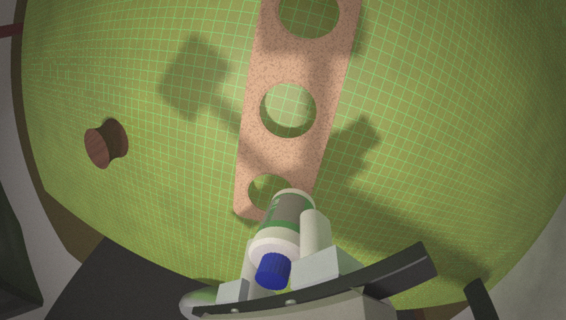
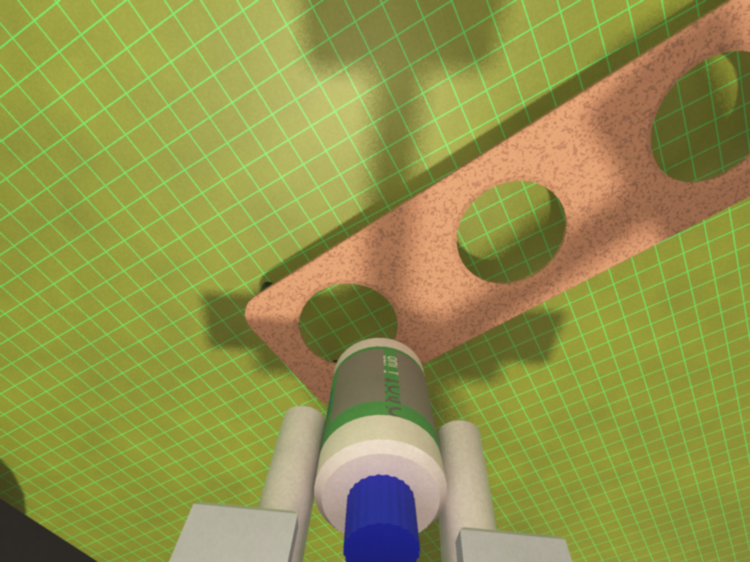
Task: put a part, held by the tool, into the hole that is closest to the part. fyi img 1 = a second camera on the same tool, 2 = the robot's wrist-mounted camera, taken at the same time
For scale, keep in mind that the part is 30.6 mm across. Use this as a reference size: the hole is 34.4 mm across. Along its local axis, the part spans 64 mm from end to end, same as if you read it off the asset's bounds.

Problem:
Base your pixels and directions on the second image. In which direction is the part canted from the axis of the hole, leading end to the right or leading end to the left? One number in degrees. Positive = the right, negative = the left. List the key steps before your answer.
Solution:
Leading end at [378, 375]
50 mm back along its center line: [380, 495]
If it were straight, that would be at [385, 515]
The difference has a component of 5.4 px to the left
At about 4.31 px/mm, that's 5.4 / 4.31 = 1.3 mm
Its back end leans asin(1.3 / 50) = 1° that way, so its leading end points to the right
Answer: 1

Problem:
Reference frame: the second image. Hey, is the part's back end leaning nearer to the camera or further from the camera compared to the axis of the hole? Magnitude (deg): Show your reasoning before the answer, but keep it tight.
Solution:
If it were straight, the part would be seen about 40° from end-on
It's seen about 32° from end-on
Its back end leans 40 - 32 = 8° nearer to the camera, so its leading end points further from the camera
Answer: nearer, 8°

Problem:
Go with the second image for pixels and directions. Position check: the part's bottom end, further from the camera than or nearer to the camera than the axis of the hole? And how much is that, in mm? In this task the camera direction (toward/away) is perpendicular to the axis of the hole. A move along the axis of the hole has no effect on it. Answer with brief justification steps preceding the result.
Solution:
The second image: leading end at [378, 375], hole at [348, 328]
The first image: leading end at [293, 206], hole at [270, 195]
Let g be the gap along the axis, d the offset away from the second image's camera, and s the offset to the right in the second image
s ≈ 10.4 mm
In the second image it looks 15.2 mm out along the axis: 0.56 g + 0.83 d - 0.05 s = 15.2
In the first image it looks 16.8 mm across the axis (right is positive): 0.85 d + 0.53 s = 16.8
Solving: g = 8.4 mm, d = 13.3 mm
Answer: further, 13.3 mm
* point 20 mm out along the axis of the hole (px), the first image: [266, 213]
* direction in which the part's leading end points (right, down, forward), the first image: [0.20, -0.36, 0.91]
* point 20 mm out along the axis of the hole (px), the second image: [346, 365]
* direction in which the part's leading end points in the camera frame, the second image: [0.00, -0.33, 0.94]
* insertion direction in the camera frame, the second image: [-0.02, -0.46, 0.89]
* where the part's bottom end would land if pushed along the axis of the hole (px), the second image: [378, 359]
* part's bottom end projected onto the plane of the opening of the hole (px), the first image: [294, 198]

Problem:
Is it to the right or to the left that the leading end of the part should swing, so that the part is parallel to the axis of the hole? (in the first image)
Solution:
left
